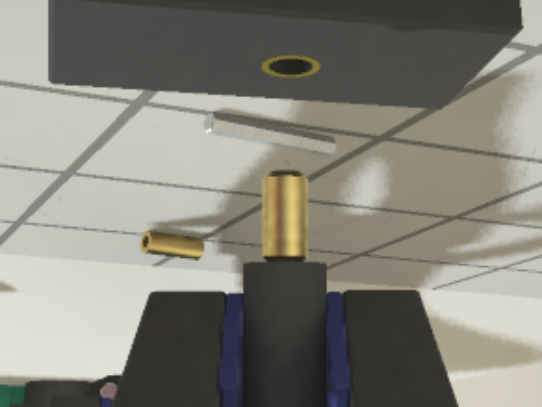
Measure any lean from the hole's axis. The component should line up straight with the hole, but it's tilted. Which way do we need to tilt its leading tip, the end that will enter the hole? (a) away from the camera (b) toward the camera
a

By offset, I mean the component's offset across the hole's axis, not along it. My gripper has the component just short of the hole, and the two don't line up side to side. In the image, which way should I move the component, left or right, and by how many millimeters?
Right, 1 mm

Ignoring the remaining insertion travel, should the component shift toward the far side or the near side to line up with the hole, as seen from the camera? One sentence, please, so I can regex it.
It should shift toward the far side.

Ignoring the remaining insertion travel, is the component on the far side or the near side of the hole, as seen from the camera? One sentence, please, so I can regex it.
It is on the near side.

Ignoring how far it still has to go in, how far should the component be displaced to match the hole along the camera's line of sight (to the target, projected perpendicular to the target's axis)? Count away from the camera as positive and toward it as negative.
+5 mm
